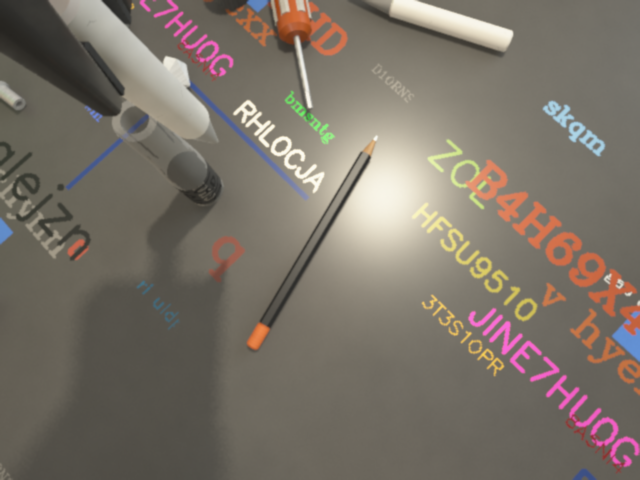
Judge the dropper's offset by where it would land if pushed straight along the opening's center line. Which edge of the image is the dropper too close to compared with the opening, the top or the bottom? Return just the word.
bottom
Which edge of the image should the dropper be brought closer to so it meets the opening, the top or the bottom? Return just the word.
top
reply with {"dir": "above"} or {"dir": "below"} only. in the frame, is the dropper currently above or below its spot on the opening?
{"dir": "below"}
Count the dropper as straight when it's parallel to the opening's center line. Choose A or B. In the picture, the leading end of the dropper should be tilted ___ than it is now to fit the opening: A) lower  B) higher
A
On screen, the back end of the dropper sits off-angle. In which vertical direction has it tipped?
Down
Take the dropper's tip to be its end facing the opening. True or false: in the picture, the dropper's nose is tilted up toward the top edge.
True
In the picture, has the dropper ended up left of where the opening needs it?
No
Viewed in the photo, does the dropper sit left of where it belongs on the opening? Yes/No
No
